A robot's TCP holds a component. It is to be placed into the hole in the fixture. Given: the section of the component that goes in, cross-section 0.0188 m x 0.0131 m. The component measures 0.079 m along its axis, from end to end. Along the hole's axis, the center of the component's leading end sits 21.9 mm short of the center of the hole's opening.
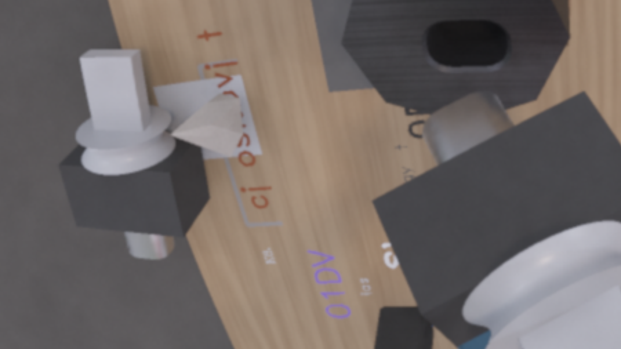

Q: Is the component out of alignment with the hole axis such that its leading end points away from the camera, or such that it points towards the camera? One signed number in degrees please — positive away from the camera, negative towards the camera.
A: -6
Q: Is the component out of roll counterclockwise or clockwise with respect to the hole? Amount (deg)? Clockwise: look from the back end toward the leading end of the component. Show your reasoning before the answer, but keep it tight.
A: Across its leading end, its midline runs from [424, 136] to [495, 99]
Matched to the hole, that would run from [423, 131] to [496, 104]
So it's rolled about 11° counterclockwise
Final answer: 11° counterclockwise
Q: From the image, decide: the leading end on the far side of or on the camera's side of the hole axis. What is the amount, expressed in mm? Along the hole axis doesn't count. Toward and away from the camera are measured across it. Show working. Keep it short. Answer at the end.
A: Leading end at [460, 117], hole at [466, 46]
Gap along the axis ≈ 21.9 mm
Pushed straight in, it lands at [468, 58]
Its miss has a component of 11.6 px away from the camera
Scale that way ≈ 3.23 px/mm
Offset = 11.6 / 3.23 = 3.6 mm
Final answer: 3.6 mm to the far side
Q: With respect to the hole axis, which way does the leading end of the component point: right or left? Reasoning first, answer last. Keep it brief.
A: Leading end at [460, 117]
50 mm back along its center line: [563, 305]
If it were straight, that would be at [438, 308]
The difference has a component of 128.1 px right
At about 5.42 px/mm, that's 128.1 / 5.42 = 23.6 mm
Its back end leans asin(23.6 / 50) = 28° that way, so its leading end points left
Final answer: left
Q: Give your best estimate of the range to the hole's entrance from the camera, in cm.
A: 16.9 cm
